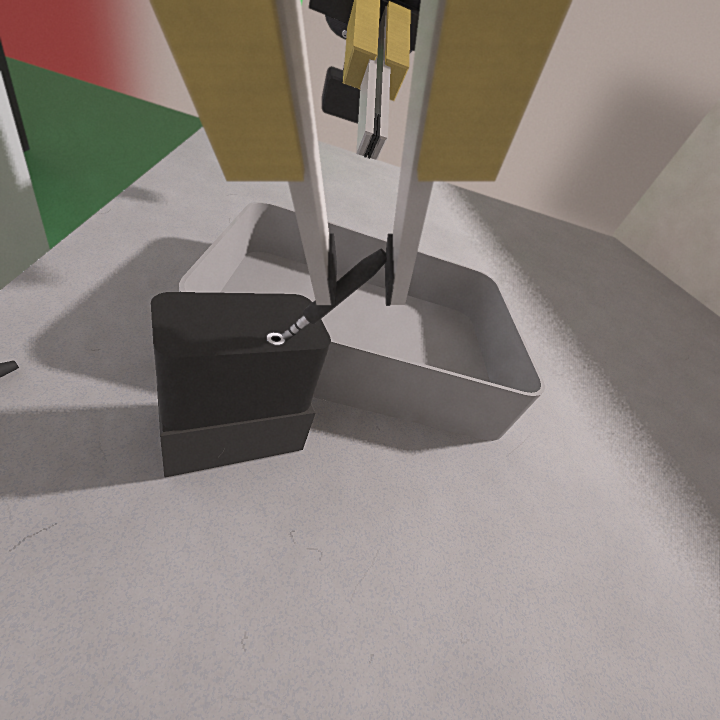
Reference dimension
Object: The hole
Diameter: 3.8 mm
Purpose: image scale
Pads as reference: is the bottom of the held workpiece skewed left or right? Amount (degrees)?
48° left
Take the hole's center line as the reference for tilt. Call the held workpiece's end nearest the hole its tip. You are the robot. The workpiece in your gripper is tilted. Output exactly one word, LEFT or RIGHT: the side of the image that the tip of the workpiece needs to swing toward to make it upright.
RIGHT
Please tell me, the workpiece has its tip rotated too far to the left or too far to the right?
Too far to the left.
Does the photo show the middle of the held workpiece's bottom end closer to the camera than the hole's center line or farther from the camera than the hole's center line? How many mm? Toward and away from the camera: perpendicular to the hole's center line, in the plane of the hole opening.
0.8 mm farther
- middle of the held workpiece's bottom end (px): [284, 337]
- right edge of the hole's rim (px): [280, 339]
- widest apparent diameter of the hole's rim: 10 px
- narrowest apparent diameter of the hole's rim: 6 px
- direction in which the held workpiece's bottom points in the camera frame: [-0.74, 0.52, 0.43]
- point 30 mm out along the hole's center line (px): [289, 270]
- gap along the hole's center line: 0.8 mm
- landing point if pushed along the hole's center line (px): [284, 339]
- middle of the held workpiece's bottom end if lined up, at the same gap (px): [276, 337]
